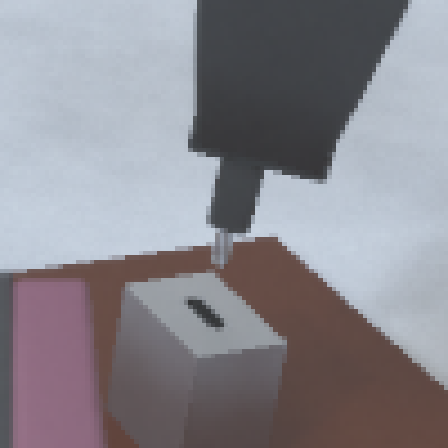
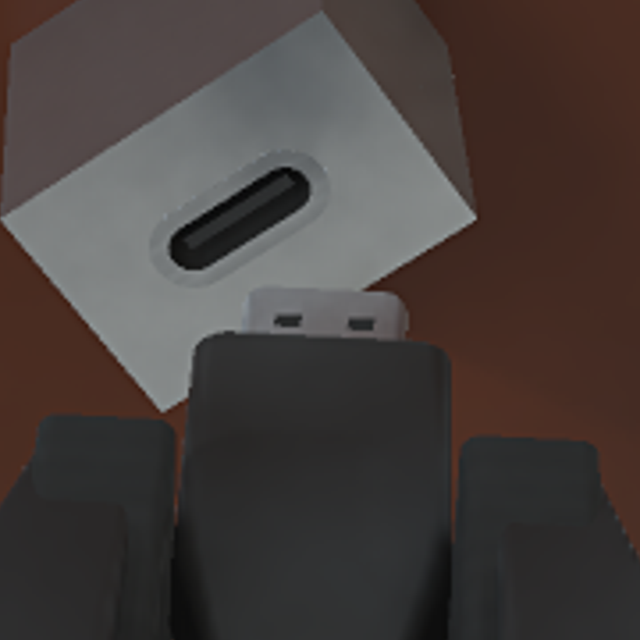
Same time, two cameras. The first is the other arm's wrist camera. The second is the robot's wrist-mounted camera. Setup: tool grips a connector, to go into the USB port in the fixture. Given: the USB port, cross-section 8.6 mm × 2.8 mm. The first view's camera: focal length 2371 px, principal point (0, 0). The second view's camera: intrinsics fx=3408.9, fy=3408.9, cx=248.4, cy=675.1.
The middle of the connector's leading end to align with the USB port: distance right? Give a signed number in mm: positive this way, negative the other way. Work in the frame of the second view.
-4.1

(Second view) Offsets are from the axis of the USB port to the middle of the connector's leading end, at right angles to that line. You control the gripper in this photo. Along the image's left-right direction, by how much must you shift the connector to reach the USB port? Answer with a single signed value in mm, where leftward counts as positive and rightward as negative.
+4.1 mm

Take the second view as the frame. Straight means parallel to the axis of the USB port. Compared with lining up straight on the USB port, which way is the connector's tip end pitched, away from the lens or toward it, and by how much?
Toward the lens, 2.7°

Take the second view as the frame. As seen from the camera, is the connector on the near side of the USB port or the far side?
far

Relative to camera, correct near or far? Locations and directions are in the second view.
Near

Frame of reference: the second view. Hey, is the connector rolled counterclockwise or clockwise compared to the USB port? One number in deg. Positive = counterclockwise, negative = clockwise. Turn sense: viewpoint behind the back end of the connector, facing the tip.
-36.5

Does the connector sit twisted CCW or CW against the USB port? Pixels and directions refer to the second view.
It sits twisted 36.5° CW.

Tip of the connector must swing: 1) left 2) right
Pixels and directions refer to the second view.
1
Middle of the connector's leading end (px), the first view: (221, 251)
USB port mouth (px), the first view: (204, 313)
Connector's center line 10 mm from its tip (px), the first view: (235, 191)
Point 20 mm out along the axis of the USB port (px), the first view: (226, 187)
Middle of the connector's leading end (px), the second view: (325, 307)
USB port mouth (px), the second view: (239, 219)
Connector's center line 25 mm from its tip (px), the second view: (309, 608)
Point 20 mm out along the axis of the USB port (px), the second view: (250, 419)
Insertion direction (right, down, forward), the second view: [-0.03, -0.59, 0.81]
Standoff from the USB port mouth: 7.9 mm
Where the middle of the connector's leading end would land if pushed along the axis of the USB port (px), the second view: (318, 232)
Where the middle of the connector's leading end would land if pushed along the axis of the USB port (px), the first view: (212, 300)

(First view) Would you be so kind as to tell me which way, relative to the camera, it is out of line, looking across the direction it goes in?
Away from the camera

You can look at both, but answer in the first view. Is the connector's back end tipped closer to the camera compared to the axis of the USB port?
Yes

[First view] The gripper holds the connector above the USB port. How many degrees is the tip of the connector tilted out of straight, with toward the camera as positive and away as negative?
-4.3°
